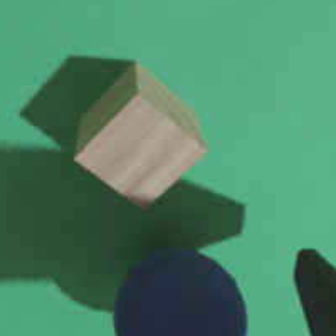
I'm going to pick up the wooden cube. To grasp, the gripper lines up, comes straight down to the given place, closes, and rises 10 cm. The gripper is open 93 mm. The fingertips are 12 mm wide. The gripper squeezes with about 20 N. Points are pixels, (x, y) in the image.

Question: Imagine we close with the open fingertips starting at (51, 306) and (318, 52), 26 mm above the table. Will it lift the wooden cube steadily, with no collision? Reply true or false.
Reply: false
